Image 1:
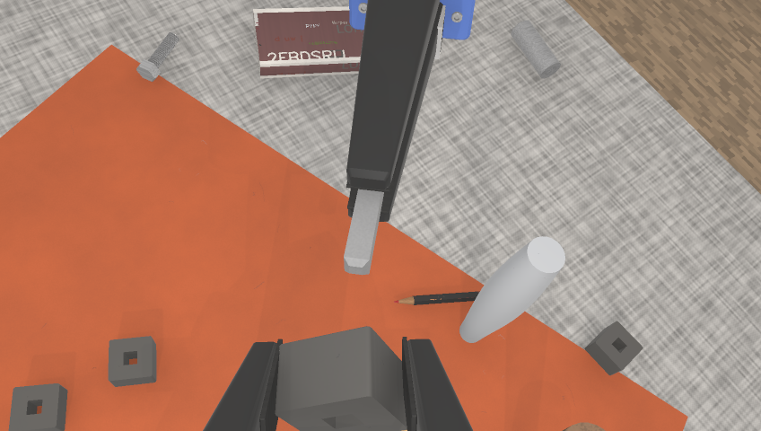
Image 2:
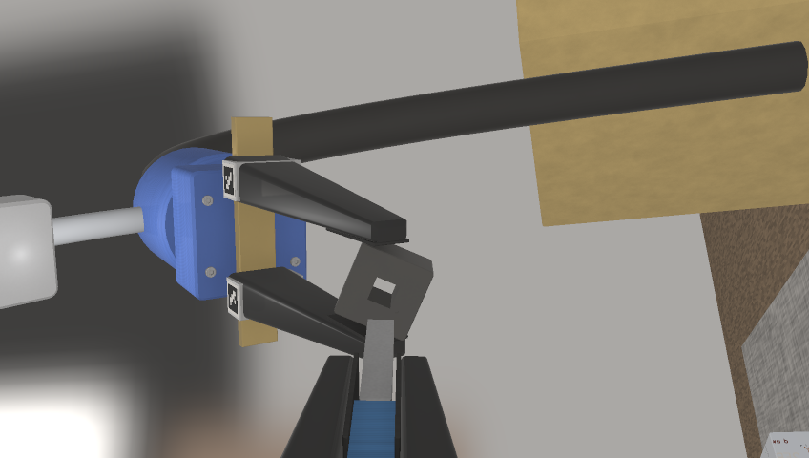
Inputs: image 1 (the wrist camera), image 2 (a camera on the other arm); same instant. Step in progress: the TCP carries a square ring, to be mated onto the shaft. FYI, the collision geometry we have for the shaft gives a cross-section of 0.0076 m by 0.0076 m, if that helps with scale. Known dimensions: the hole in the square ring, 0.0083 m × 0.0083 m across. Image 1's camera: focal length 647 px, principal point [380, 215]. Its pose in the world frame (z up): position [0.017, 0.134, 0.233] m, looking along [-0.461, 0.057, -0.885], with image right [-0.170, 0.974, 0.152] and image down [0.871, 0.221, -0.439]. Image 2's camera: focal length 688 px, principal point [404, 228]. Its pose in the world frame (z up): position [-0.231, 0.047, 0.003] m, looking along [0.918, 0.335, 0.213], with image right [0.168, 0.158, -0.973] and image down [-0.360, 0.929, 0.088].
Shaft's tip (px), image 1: [355, 270]
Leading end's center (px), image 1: [343, 354]
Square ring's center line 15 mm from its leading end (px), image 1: [343, 408]
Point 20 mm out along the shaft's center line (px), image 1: [343, 330]
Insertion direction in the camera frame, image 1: [0.14, -0.78, 0.61]
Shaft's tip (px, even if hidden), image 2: [381, 328]
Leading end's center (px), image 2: [383, 293]
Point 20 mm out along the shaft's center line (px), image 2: [383, 298]
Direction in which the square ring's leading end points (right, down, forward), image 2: [-0.01, 0.18, -0.98]
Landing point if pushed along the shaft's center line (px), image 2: [381, 332]
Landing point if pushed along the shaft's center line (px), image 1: [360, 271]
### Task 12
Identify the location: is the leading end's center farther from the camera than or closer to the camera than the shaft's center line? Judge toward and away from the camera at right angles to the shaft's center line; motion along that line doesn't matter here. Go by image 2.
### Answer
Farther
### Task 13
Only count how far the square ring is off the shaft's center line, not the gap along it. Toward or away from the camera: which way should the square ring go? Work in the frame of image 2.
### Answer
Toward the camera
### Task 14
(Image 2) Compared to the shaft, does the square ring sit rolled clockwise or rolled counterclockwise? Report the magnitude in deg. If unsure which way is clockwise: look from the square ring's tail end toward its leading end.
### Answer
Counterclockwise, 23°
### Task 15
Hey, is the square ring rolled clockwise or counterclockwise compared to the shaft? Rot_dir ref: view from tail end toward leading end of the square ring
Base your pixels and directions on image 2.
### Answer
Counterclockwise
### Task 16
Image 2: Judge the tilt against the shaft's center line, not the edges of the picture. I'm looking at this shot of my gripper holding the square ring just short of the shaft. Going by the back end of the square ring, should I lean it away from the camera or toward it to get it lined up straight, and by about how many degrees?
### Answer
Toward the camera, 10°
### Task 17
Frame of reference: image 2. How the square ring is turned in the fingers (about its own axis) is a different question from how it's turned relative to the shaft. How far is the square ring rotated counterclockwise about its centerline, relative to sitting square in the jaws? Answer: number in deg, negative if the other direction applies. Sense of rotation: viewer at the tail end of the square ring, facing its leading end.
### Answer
23
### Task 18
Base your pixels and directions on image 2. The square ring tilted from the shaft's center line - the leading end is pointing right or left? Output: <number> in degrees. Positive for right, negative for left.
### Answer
-1
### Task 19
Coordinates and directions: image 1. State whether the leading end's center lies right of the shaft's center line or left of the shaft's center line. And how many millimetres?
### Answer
Right, 1.3 mm
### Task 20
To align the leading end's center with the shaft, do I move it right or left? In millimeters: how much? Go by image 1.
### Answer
Left, 1.3 mm
